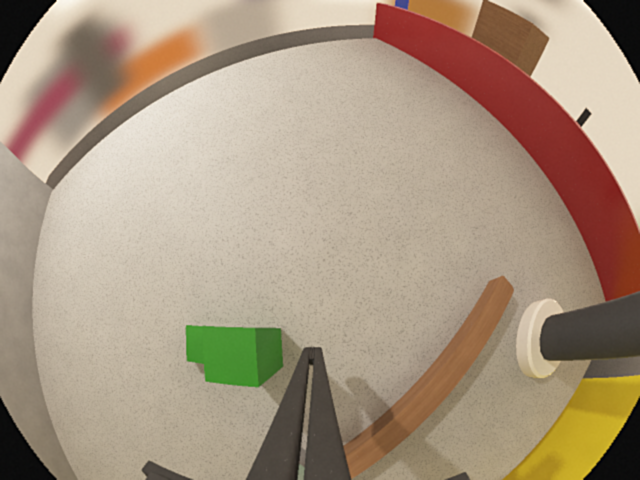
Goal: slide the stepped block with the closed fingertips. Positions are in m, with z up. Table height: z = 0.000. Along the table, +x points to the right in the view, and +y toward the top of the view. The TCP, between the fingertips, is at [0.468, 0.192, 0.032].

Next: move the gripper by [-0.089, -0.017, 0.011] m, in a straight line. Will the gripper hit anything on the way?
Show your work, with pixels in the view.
Path of the gripper's tip: [312, 349] to [187, 360]
Height above the table: 0.032 m to 0.043 m
After 0.018 m, a finger hits the stepped block at [258, 387].
Answer: Yes

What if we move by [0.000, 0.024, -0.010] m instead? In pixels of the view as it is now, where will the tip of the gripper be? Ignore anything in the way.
[313, 316]

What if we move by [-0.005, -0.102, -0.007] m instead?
[307, 466]

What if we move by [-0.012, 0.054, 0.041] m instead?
[286, 254]
